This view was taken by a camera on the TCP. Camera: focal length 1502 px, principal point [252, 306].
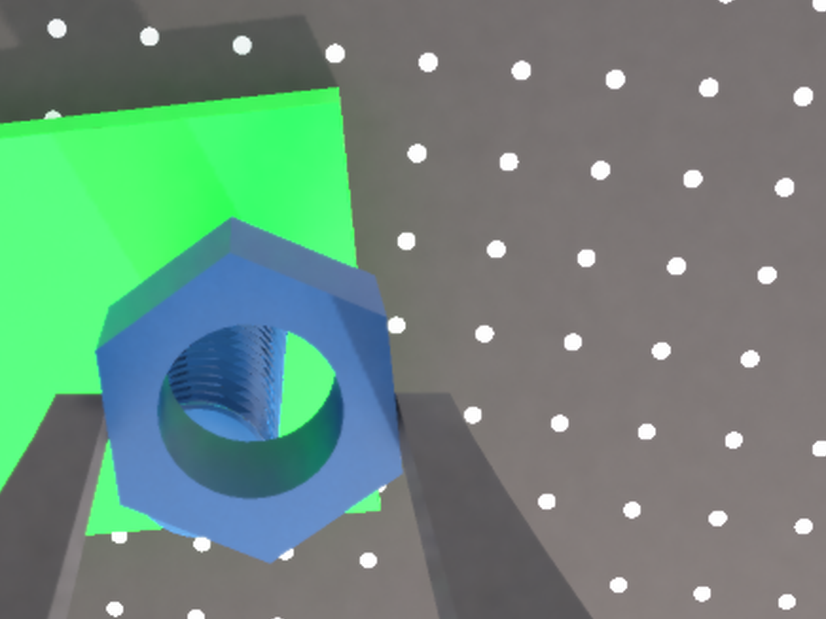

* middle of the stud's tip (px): [199, 473]
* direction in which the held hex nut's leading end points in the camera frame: [0.00, -0.29, 0.96]
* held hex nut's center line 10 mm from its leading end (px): [250, 391]
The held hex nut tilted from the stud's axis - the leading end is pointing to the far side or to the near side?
far side
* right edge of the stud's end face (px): [267, 485]
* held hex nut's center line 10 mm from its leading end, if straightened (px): [246, 393]
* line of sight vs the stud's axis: 25°
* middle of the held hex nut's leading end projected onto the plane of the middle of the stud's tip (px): [253, 342]
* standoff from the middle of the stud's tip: 7.1 mm
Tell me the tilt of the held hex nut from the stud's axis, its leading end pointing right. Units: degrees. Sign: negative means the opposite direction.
-3
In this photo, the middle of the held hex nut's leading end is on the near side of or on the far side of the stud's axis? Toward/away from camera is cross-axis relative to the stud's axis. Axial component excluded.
near side
